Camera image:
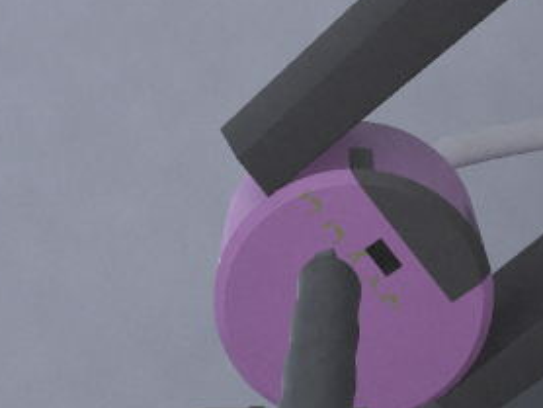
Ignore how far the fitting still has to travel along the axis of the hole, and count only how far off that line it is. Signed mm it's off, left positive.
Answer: 5.8 mm
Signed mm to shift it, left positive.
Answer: -5.8 mm
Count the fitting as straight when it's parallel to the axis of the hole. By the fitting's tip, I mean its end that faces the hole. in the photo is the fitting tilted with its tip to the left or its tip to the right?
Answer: right
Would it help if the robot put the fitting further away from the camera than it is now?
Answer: Yes
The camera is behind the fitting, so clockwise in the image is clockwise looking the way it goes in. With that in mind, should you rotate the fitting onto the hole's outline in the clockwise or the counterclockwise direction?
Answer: Rotate it in the counterclockwise direction.
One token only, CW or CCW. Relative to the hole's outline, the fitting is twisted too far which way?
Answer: CW
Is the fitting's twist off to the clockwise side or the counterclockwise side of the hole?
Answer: clockwise
